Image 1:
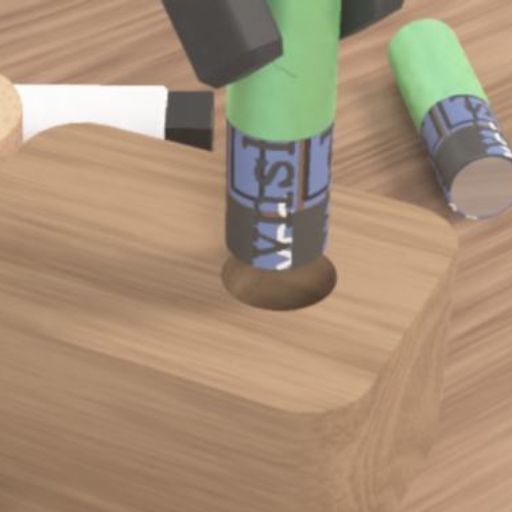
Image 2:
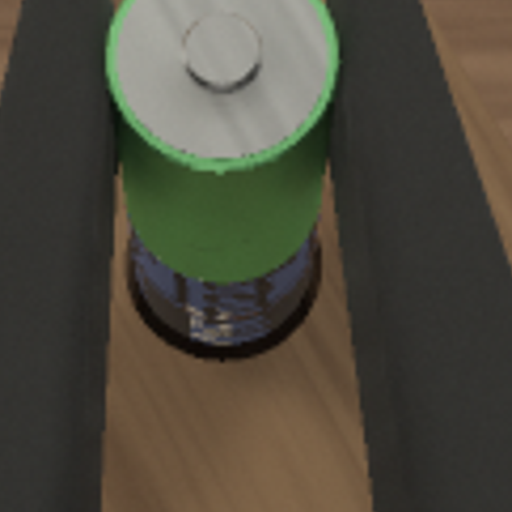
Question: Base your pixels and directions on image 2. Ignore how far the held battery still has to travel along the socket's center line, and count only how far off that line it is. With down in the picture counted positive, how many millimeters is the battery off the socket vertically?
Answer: 0.8 mm
